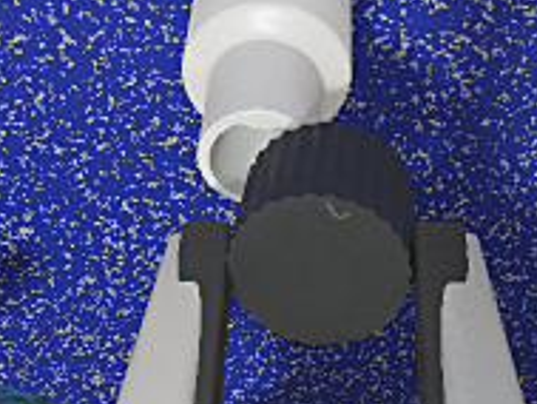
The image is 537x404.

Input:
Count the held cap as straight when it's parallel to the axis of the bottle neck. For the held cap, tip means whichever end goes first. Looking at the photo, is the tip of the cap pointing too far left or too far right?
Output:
It's pointing too far right.
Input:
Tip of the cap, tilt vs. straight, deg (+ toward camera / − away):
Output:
-8°
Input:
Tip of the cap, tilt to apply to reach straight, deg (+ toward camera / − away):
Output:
8°
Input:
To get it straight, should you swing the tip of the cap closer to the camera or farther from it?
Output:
closer
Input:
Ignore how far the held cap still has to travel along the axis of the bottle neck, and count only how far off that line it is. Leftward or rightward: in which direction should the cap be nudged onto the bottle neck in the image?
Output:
Leftward
